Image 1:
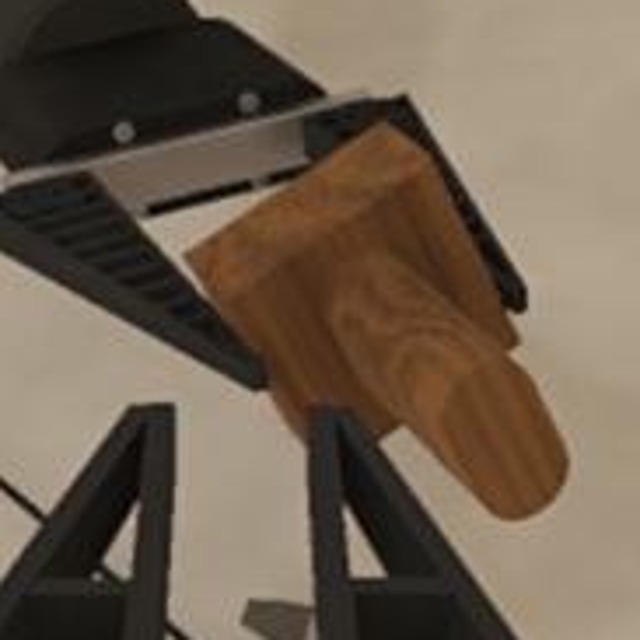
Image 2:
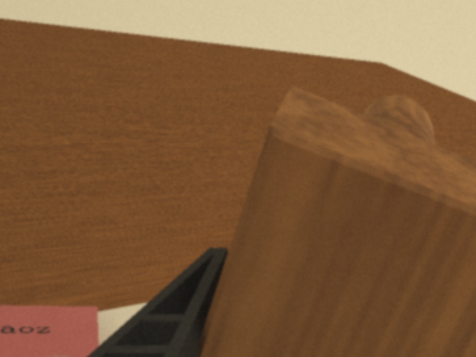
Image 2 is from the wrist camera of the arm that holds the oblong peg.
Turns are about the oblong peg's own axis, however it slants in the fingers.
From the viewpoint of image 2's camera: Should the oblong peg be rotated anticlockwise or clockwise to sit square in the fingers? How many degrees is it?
anticlockwise, 21 degrees
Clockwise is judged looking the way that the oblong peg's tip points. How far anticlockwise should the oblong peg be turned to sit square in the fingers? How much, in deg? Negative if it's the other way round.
21
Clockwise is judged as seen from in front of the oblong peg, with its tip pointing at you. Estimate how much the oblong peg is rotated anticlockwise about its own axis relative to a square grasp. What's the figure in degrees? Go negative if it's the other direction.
21
